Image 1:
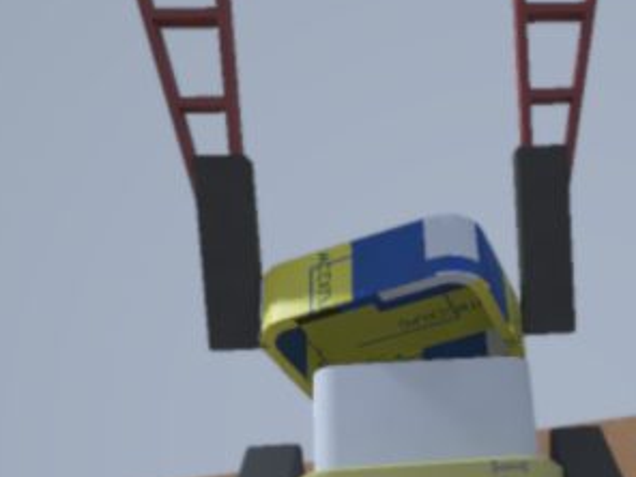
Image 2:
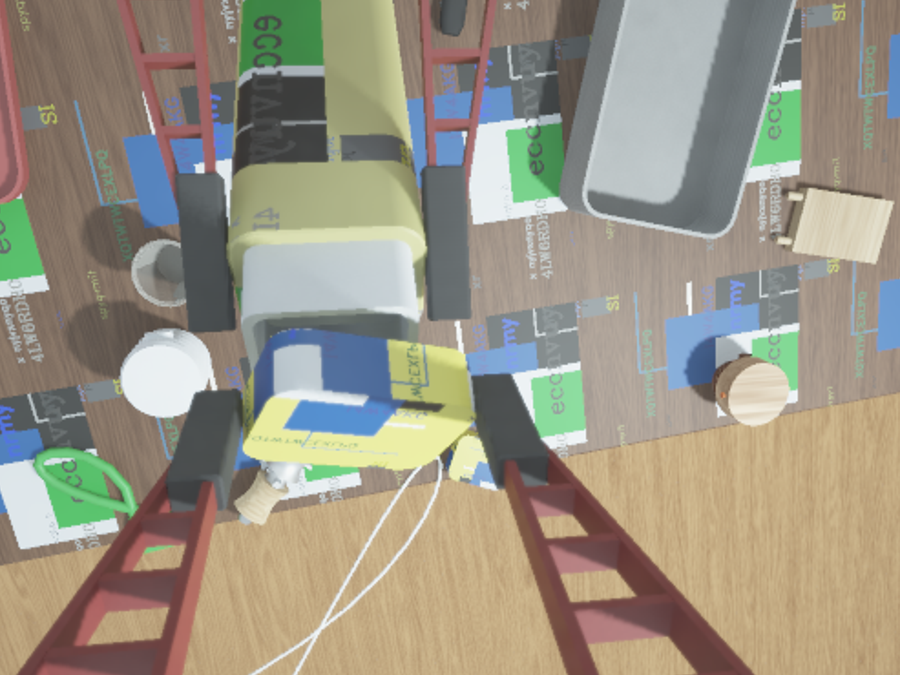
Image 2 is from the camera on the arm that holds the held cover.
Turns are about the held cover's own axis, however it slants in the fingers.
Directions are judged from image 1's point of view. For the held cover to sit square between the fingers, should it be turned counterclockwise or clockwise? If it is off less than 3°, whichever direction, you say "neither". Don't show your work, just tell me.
clockwise

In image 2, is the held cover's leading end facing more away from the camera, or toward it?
away
